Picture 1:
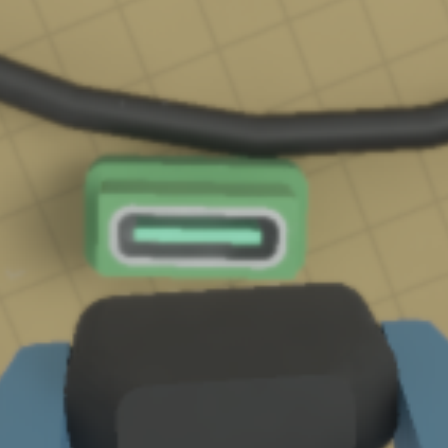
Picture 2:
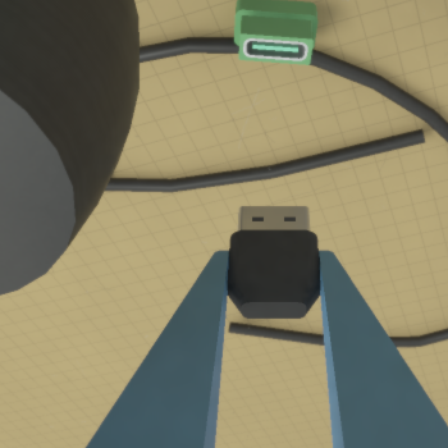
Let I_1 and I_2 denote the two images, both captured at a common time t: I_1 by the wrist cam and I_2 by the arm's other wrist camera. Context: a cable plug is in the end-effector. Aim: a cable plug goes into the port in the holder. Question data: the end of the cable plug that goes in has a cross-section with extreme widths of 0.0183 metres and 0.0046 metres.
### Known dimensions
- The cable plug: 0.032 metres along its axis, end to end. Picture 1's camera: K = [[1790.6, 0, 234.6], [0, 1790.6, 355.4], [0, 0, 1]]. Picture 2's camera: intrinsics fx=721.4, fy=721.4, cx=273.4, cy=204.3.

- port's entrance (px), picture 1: (198, 236)
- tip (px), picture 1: (219, 316)
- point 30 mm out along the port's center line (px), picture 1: (204, 287)
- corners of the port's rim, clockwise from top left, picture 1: (117, 212), (279, 216), (278, 260), (116, 257)
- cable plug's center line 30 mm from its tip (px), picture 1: (235, 418)
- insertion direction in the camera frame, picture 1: [-0.04, -0.24, 0.97]
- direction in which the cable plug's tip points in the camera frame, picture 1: [-0.04, -0.24, 0.97]
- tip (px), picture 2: (273, 211)
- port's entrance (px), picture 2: (275, 49)
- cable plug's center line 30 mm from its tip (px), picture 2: (273, 302)
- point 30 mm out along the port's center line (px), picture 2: (275, 105)
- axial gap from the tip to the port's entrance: 68.8 mm
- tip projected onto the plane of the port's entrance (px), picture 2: (273, 64)
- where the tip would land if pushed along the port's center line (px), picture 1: (199, 189)

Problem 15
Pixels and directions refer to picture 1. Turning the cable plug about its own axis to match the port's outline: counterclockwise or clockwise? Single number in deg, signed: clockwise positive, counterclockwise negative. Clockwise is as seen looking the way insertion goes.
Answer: +4.9

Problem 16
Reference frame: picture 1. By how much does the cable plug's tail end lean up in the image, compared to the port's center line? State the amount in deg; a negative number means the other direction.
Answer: 0.0

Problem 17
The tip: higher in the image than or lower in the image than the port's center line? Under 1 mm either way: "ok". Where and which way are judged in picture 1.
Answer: higher

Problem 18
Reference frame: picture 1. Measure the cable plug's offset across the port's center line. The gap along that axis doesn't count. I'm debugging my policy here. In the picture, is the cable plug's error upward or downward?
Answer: Upward
